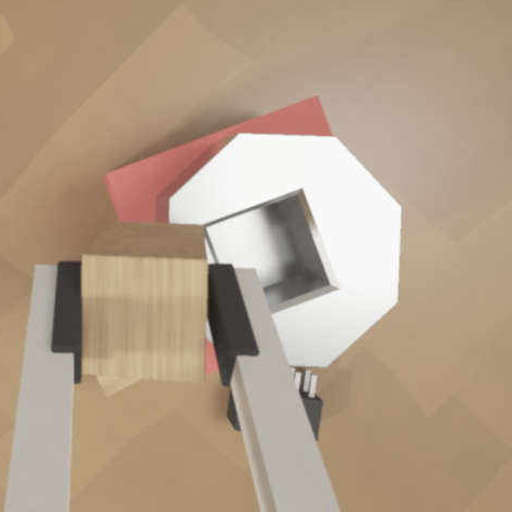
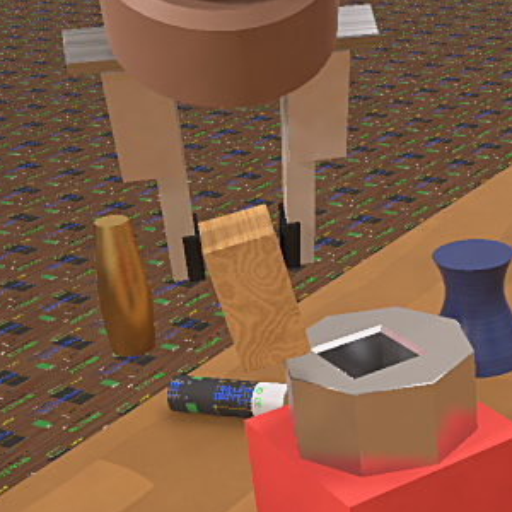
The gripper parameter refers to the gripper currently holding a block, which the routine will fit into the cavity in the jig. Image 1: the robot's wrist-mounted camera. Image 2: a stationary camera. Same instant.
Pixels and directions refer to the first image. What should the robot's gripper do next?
Swing the block's back end 9.8° right and 4.3° up in the image, pivoting on its leading end. Twist it 21.1° counterclockwise, as seen from its back end. Shift the block 39.3 mm right and 1.8 mm up in the image. Then guide it straight in.
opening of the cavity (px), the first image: (270, 257)
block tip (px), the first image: (156, 266)
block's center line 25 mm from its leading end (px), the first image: (151, 285)
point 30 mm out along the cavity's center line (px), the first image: (303, 270)
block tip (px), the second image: (273, 345)
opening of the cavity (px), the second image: (368, 350)
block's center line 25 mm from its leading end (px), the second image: (256, 294)
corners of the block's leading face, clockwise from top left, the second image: (236, 339), (301, 319), (312, 352), (244, 373)
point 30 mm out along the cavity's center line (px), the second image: (362, 286)
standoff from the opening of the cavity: 10.0 mm
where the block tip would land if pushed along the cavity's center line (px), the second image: (276, 367)
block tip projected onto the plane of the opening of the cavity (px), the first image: (153, 262)
